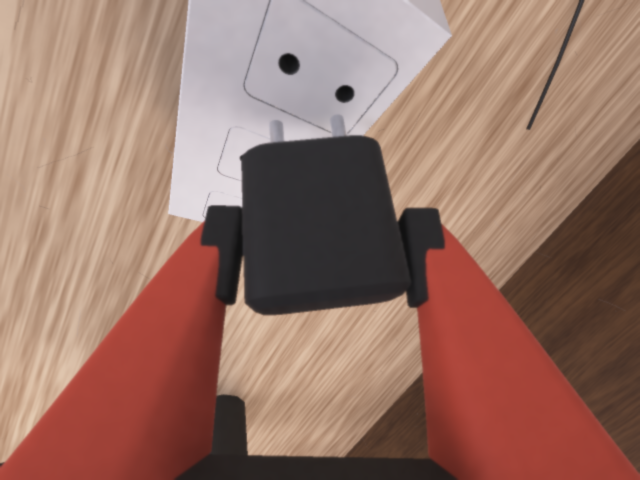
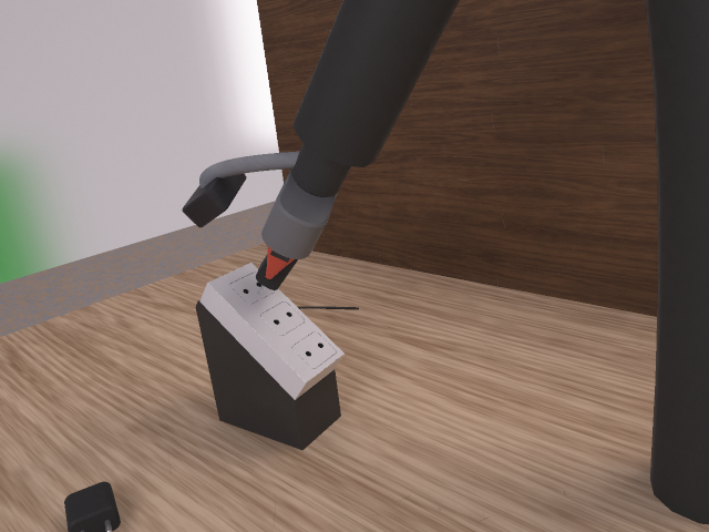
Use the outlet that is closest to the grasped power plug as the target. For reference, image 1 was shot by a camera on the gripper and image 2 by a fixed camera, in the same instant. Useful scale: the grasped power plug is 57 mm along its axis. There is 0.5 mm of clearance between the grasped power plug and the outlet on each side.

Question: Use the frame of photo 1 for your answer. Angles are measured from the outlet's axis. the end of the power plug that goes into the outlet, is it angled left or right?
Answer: left

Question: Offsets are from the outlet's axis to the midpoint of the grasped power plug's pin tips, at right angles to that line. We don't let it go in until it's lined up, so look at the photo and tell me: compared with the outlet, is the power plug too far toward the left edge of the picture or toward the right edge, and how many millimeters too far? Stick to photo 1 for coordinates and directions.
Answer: Toward the left edge, 3.2 mm

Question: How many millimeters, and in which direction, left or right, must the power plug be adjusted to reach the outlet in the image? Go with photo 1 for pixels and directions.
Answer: 3.2 mm, right

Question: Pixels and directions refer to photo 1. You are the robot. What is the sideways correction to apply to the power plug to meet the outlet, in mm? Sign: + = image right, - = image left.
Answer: +3.2 mm

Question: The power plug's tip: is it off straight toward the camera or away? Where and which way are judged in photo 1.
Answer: Toward, by 6°.

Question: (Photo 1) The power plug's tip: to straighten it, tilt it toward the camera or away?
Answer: Away, by 6°.

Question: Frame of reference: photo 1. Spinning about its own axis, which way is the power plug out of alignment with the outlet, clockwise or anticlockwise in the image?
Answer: It's out anticlockwise.

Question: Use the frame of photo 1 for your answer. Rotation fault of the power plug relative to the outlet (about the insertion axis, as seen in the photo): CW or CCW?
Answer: CCW

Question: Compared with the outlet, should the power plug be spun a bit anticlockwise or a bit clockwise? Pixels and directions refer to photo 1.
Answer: clockwise

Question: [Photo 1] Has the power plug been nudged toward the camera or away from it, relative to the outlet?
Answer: Away from it

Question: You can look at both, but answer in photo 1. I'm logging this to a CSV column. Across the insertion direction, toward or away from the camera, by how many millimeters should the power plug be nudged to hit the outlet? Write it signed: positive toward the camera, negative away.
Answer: 7.9

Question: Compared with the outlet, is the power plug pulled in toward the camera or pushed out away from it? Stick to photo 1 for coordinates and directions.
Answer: Pushed out
